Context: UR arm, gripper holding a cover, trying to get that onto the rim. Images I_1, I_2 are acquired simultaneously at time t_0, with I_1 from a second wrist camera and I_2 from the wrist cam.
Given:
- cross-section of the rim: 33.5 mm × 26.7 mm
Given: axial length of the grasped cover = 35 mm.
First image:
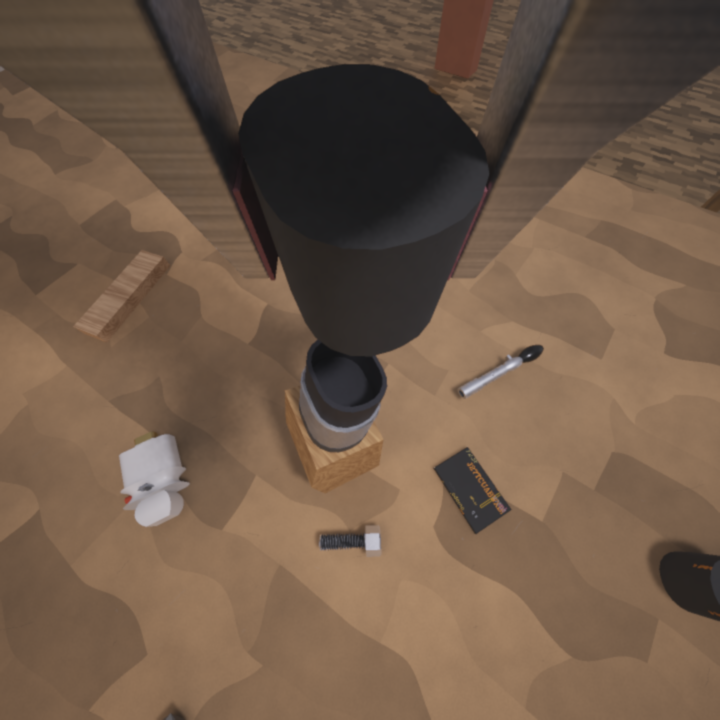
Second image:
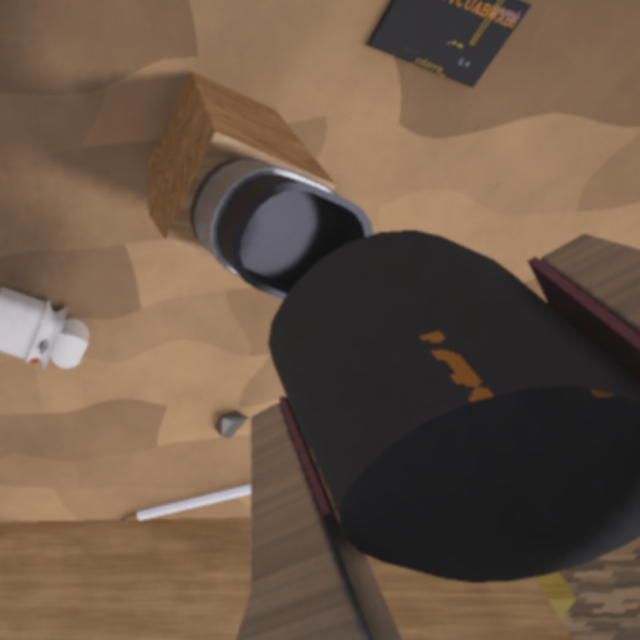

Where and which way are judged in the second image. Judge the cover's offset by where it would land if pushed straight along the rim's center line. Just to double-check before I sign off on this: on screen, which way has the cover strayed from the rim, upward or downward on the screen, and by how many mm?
Downward, 3.2 mm
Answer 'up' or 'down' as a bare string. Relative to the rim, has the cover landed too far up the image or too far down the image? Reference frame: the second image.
down
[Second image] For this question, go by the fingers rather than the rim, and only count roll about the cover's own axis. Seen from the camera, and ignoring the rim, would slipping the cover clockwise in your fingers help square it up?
Yes
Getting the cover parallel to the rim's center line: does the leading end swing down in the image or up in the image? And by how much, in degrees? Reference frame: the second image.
14 degrees down
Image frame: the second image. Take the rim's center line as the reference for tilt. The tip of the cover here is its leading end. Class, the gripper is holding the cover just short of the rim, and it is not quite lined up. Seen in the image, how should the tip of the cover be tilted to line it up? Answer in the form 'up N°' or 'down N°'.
down 14°
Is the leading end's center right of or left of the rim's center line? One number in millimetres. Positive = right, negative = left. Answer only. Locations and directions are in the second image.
-1.7
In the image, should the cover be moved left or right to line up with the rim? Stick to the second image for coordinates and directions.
Right
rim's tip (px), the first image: (346, 369)
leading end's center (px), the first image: (359, 282)
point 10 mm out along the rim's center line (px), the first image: (351, 355)
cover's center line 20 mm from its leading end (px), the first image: (359, 220)
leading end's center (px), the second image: (389, 329)
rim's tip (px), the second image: (302, 246)
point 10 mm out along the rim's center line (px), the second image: (319, 257)
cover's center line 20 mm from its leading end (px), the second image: (450, 413)
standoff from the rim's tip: 45.4 mm
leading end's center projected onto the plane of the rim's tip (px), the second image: (293, 259)
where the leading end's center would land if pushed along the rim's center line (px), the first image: (337, 371)
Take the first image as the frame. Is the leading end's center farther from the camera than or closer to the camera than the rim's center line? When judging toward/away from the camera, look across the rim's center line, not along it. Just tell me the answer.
closer
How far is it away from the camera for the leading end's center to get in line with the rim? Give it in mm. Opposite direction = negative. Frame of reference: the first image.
+1.8
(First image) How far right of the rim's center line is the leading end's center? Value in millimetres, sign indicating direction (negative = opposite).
-3.1
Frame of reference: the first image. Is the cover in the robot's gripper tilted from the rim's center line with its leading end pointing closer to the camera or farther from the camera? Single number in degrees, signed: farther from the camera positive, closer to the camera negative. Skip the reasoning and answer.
+12
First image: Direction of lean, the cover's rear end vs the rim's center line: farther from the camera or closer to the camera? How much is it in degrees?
12 degrees closer
